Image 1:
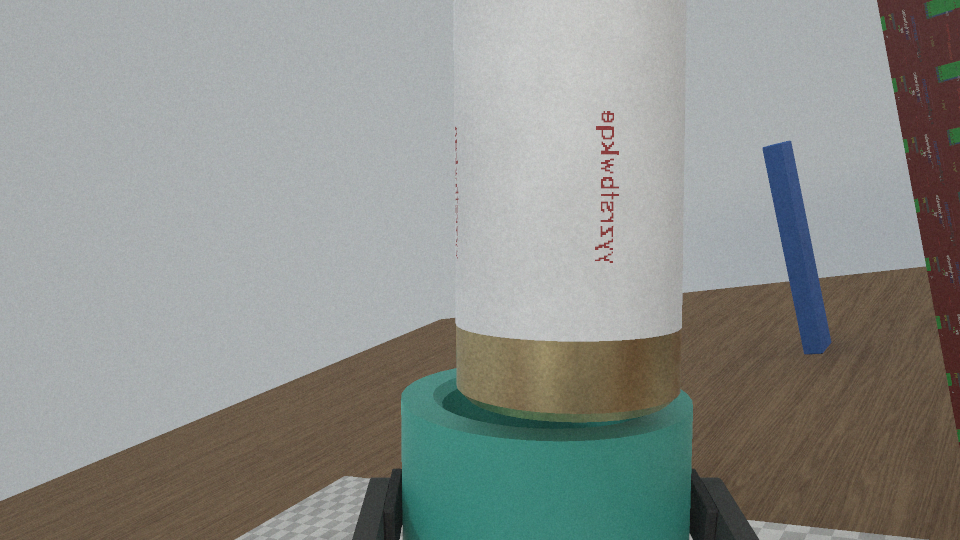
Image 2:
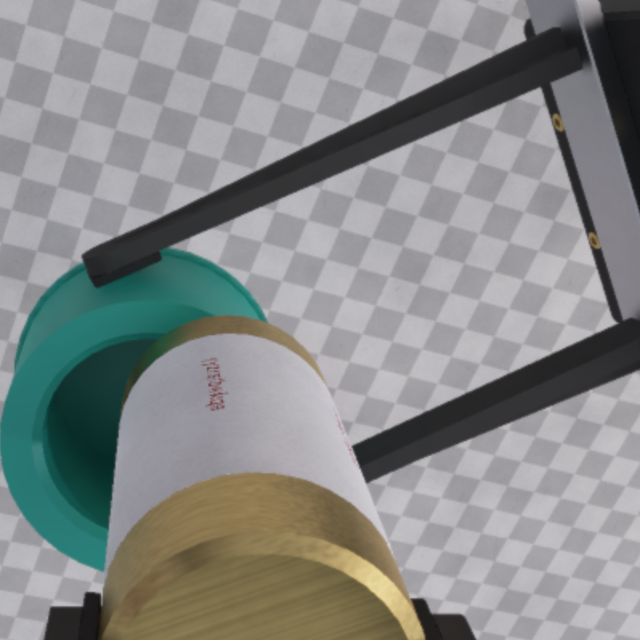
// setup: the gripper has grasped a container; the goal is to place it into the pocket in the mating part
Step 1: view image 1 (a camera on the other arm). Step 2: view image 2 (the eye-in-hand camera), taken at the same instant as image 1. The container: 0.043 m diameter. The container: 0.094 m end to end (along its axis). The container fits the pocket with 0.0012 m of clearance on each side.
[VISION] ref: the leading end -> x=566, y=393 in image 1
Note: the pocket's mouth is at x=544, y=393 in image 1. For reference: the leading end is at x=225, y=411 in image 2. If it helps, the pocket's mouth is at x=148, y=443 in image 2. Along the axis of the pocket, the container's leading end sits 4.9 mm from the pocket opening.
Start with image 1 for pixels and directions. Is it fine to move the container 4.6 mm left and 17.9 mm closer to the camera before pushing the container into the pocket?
No. That move goes the wrong way. Shift the container 4.6 mm left and 17.9 mm farther from the camera. Then guide it straight in.
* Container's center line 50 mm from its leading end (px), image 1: x=567, y=135
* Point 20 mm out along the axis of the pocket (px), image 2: x=148, y=483
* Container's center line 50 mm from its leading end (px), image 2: x=241, y=527
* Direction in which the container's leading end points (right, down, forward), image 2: [0.00, -0.24, 0.97]
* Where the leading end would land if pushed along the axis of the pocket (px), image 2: x=223, y=402
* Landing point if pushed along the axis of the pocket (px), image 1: x=566, y=418
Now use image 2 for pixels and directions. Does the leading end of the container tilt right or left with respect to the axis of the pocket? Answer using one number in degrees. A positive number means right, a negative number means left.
+1
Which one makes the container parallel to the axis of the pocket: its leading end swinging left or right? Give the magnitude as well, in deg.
Left, 1°
